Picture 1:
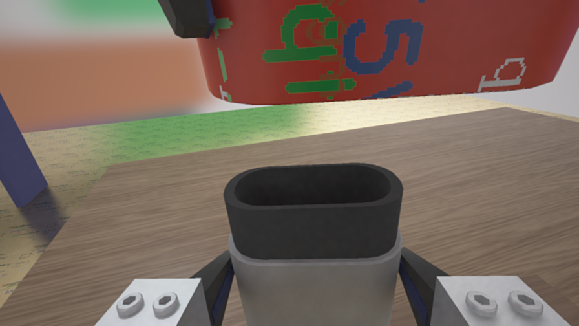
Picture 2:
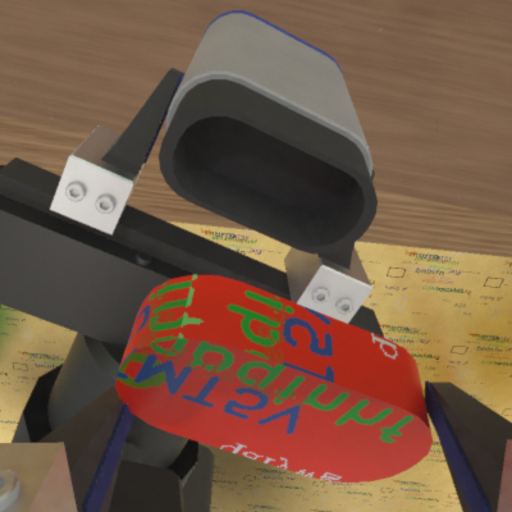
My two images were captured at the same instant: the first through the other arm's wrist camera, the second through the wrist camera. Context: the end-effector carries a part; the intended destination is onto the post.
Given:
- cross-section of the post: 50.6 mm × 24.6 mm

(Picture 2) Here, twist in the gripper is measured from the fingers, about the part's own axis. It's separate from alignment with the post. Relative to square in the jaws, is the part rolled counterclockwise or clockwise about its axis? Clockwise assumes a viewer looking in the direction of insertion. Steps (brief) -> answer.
Across its leading end, its midline runs from (141, 304) to (401, 399)
Square in the fingers, that would run from (137, 348) to (429, 360)
So it's rolled about 28° clockwise
So: Clockwise

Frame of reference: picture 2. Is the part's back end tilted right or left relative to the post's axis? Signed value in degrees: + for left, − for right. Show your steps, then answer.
Leading end at (278, 354)
10 mm back along its center line: (276, 401)
If it were straight, that would be at (278, 398)
The difference has a component of 2.5 px left
At about 5.76 px/mm, that's 2.5 / 5.76 = 0.4 mm
Its back end leans asin(0.4 / 10) = 2° that way, so its leading end points right
So: 2

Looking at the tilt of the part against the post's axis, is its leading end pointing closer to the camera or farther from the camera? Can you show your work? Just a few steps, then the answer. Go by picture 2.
Leading end at (278, 354)
10 mm back along its center line: (276, 401)
If it were straight, that would be at (278, 398)
The difference has a component of 3.7 px farther from the camera
At about 3.7 px/mm, that's 3.7 / 3.7 = 1.0 mm
Its back end leans asin(1.0 / 10) = 6° that way, so its leading end points closer to the camera
So: Closer

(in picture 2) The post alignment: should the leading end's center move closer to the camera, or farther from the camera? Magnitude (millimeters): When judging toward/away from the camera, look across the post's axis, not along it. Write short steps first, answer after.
Picture 2: leading end at (278, 354), post at (269, 186)
Picture 1: leading end at (364, 73), post at (310, 183)
Let g be the gap along the axis, d the offset away from picture 2's camera, and s the offset to the right in picture 2
s ≈ 1.9 mm
In picture 2 it looks 31.9 mm out along the axis: 0.49 g + 0.87 d - 0.02 s = 31.9
In picture 1 it looks 19.2 mm out along the axis: 0.86 g - 0.44 d + 0.24 s = 19.2
Solving: g = 31.5 mm, d = 19.0 mm
So: 19.0 mm closer

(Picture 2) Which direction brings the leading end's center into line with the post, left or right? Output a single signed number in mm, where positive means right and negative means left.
-1.9

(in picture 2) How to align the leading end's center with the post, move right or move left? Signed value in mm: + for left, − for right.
1.9

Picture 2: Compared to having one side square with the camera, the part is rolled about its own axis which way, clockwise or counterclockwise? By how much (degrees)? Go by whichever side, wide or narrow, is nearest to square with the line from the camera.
26° clockwise

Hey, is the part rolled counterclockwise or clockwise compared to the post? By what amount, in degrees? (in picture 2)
1° counterclockwise
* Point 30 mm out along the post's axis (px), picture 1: (305, 75)
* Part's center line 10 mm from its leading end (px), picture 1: (370, 8)
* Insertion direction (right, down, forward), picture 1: [0.07, 0.90, 0.43]
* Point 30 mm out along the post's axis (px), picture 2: (268, 271)
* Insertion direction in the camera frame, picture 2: [0.06, -0.55, 0.84]
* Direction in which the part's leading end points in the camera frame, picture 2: [0.10, -0.63, 0.77]
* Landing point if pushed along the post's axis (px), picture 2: (277, 254)
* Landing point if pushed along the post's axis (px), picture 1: (357, 215)

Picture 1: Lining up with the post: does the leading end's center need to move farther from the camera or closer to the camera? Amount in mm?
14.7 mm farther

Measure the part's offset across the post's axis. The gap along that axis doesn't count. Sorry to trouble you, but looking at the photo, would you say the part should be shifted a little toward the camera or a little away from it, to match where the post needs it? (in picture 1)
away

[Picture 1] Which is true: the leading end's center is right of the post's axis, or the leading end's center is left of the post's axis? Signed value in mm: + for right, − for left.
12.0

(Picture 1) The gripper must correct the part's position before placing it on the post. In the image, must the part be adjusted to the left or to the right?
To the left
